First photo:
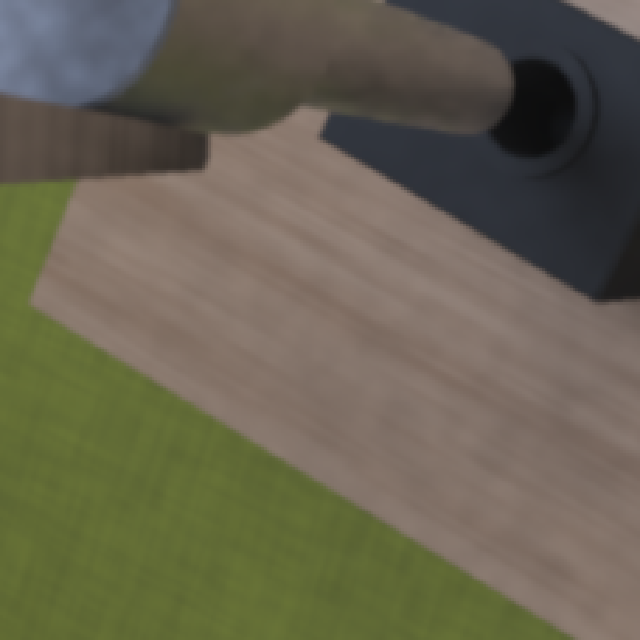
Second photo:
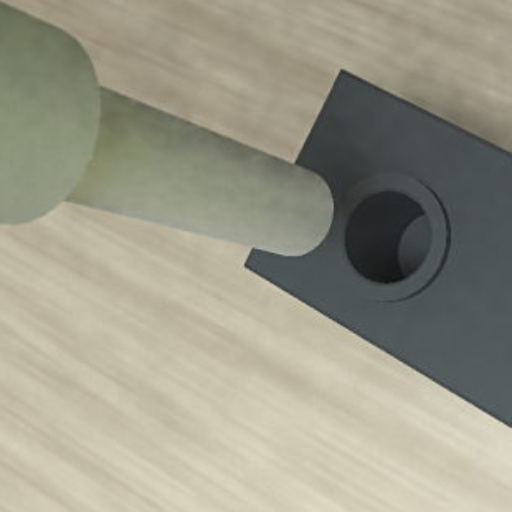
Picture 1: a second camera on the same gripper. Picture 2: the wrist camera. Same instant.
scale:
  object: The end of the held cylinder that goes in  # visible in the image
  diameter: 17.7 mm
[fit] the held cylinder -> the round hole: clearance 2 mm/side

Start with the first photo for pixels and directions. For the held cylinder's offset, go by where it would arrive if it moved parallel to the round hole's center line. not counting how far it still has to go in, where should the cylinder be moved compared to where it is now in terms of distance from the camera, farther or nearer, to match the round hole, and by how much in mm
farther, 5 mm

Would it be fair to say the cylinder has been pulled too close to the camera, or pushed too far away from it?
pulled

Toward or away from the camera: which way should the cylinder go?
Away from the camera

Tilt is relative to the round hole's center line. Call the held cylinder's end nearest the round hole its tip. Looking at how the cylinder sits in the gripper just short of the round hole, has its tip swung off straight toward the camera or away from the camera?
Its tip has swung 5° away from the camera.
